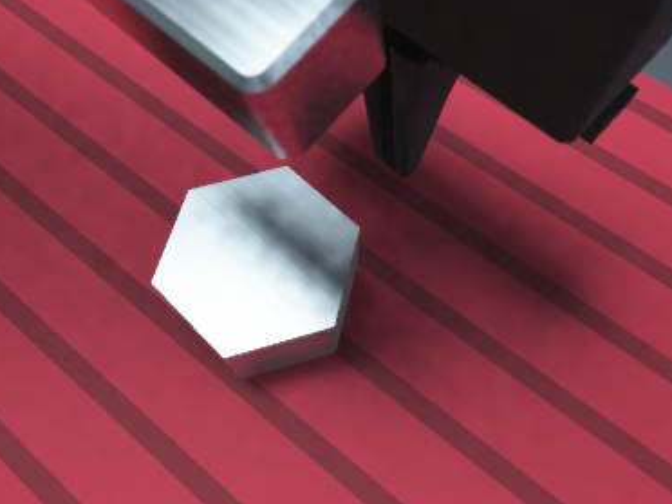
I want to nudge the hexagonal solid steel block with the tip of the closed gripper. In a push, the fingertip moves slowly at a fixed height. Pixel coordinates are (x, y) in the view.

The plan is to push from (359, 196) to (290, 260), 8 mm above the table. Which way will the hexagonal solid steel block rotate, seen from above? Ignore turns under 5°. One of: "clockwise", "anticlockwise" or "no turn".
no turn
